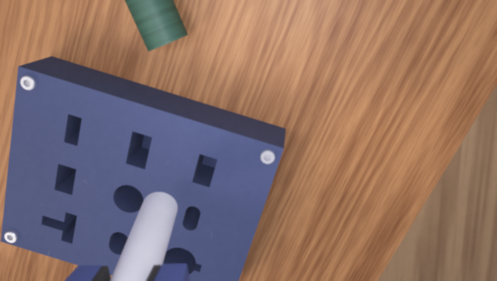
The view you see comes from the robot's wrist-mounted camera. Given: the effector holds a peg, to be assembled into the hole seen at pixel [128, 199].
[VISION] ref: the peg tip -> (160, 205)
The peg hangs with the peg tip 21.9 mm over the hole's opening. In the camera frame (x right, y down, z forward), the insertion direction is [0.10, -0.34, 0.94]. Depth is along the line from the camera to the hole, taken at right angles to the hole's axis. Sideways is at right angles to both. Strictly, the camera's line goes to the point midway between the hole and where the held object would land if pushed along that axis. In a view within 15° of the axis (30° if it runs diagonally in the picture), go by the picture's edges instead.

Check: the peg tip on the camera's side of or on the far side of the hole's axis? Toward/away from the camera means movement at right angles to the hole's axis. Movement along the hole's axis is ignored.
camera's side
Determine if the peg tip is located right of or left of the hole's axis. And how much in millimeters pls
right, 12.8 mm
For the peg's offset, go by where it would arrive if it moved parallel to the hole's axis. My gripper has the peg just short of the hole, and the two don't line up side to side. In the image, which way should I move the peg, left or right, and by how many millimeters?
Left, 12.8 mm
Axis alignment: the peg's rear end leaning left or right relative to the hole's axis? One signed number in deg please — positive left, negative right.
-7
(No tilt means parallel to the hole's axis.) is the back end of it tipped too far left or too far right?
right
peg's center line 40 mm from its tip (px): (137, 271)
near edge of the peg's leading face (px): (168, 195)
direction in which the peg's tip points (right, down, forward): [0.00, -0.41, 0.91]
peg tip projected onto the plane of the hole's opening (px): (174, 182)
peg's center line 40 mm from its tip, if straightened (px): (124, 263)
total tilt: 7°
